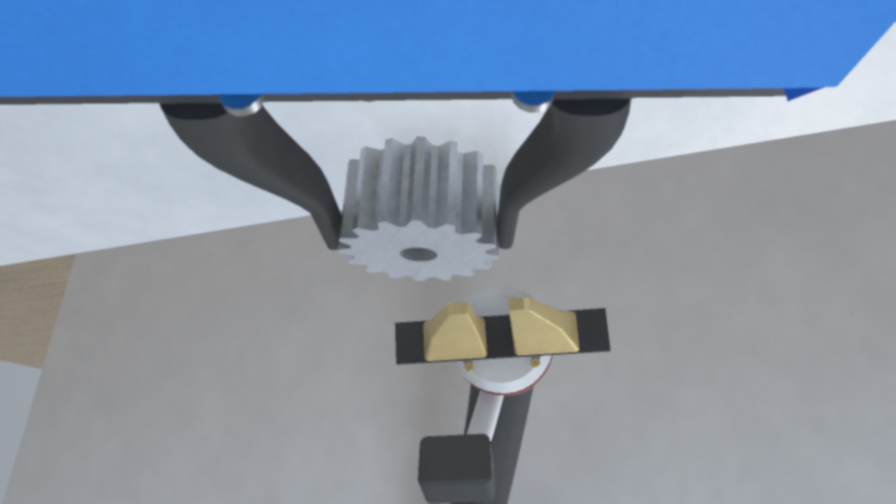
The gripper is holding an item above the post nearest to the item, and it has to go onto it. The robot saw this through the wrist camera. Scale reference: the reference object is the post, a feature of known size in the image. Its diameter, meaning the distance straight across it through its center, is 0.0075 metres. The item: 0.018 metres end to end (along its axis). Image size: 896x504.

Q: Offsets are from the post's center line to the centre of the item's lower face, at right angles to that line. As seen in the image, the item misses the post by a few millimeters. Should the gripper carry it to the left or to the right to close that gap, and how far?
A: To the left, 13.8 mm

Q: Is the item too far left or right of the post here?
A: right
